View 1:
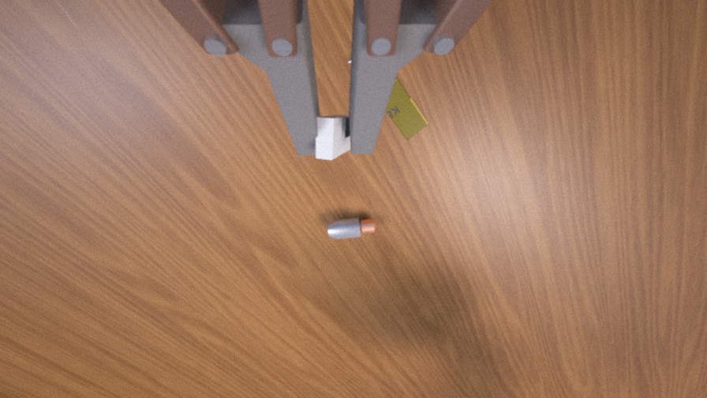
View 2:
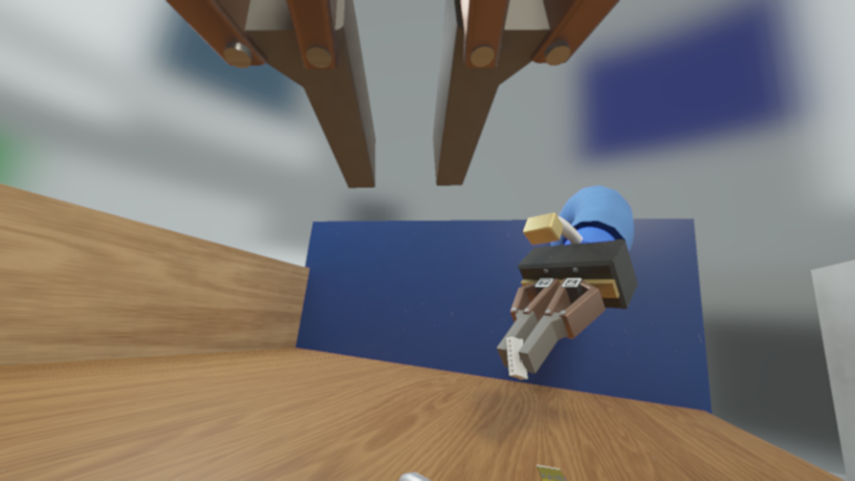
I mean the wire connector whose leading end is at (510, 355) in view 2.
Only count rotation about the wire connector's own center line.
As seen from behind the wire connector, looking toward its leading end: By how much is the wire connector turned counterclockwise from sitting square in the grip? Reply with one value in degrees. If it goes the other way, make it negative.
-17.5
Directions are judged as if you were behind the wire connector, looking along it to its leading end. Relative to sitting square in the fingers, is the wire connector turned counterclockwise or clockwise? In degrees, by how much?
17.5 degrees clockwise
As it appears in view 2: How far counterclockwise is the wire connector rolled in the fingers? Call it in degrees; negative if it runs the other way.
17.5
